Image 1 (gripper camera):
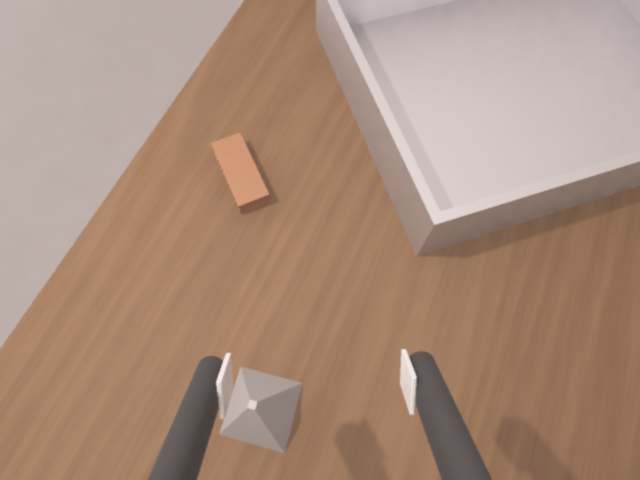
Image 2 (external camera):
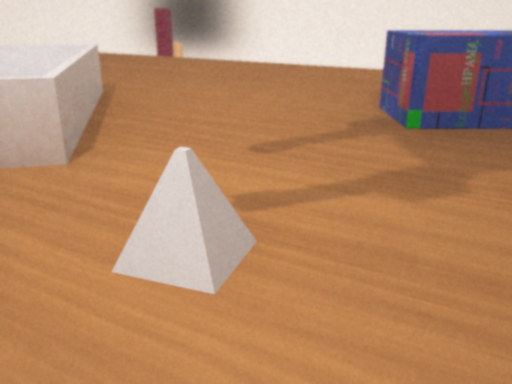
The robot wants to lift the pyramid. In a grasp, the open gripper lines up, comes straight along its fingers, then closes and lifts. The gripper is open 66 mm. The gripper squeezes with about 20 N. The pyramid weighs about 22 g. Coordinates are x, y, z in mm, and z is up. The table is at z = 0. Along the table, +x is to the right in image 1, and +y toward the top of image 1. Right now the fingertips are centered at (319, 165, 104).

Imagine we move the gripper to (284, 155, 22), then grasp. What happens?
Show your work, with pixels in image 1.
Open fingertips: (194, 405) and (313, 402)
Their height above the table: 22 mm
Way in: clear.
The fingers overlap it by 17 mm from their tips.
Width at the pads: 25 mm
Once gripped, the pads press on it about 30° from head-on.
Weight: about 22 g
Center of mass: (259, 407)
The pads can hold that.
Answer: It's held firmly, and lifts cleanly.
